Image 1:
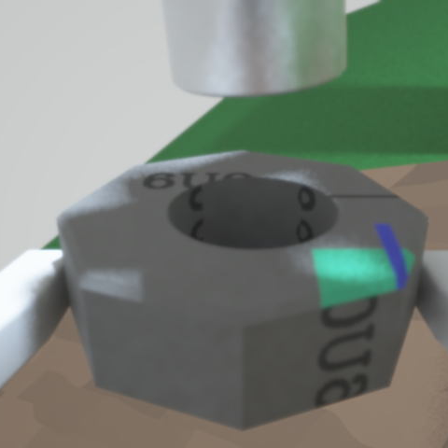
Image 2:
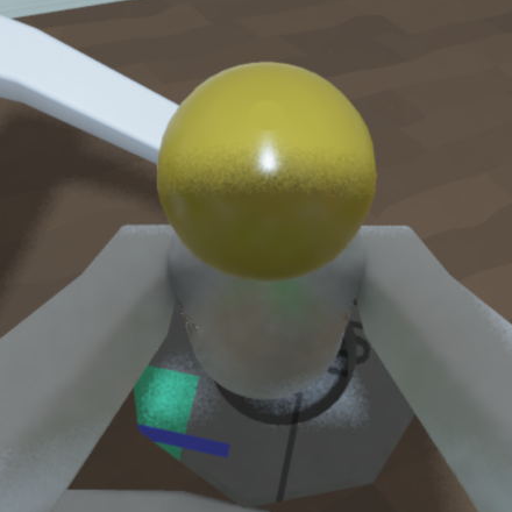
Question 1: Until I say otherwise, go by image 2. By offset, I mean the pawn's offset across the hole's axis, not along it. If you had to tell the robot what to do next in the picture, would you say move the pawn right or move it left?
I'd say move it right.
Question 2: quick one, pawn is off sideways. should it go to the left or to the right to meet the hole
to the right
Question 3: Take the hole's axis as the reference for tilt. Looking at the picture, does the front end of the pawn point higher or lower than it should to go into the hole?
lower
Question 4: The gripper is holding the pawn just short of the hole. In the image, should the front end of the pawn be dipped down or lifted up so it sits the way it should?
up
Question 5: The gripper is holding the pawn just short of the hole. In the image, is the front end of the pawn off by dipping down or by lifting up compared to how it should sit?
down
